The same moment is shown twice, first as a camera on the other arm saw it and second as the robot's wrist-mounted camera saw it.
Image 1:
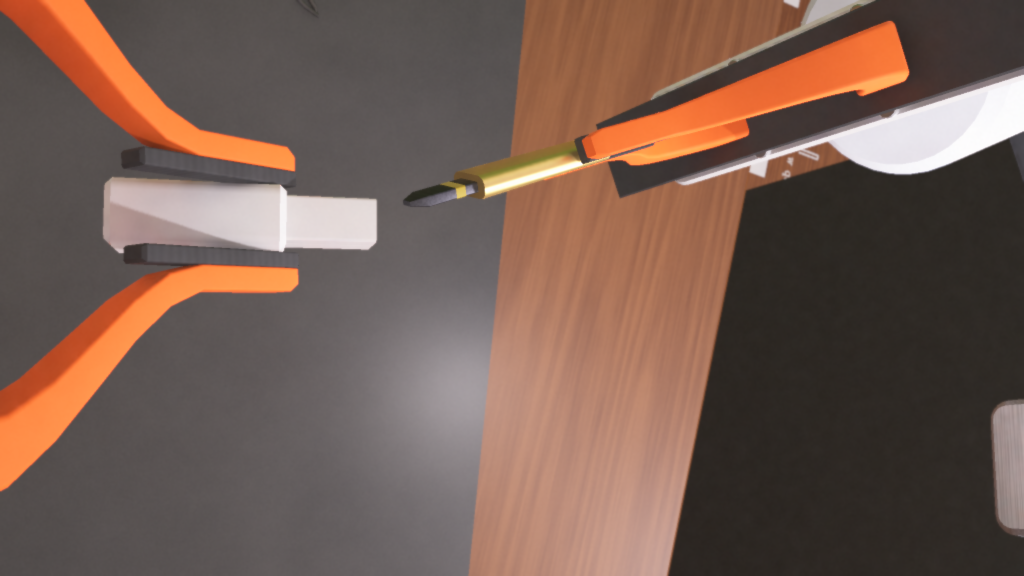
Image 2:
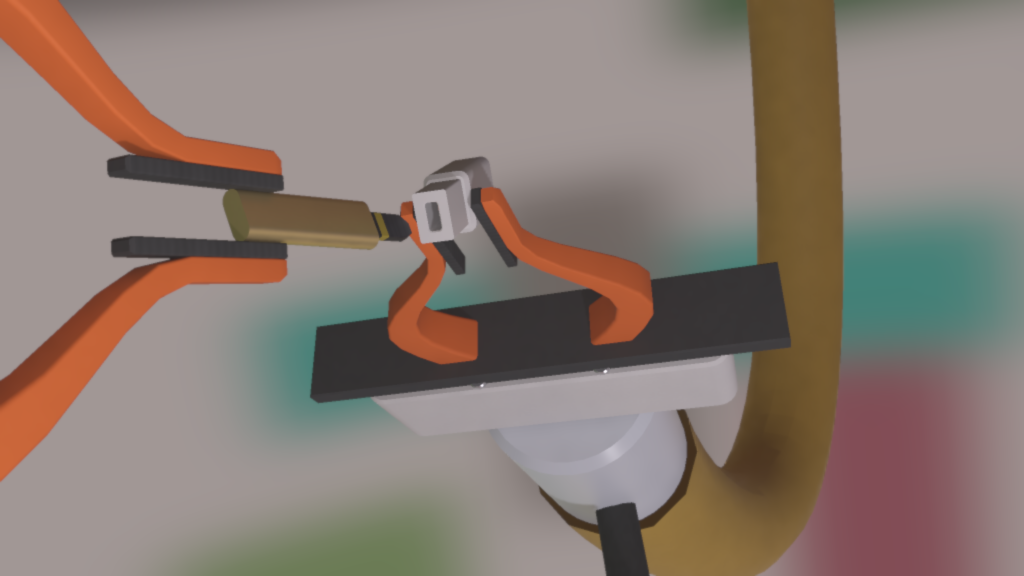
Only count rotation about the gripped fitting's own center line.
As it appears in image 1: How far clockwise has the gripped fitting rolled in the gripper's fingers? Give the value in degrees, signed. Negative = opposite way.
21
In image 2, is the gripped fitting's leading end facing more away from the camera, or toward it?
away
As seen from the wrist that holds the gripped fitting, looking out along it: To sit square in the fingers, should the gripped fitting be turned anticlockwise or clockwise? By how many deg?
clockwise, 21°
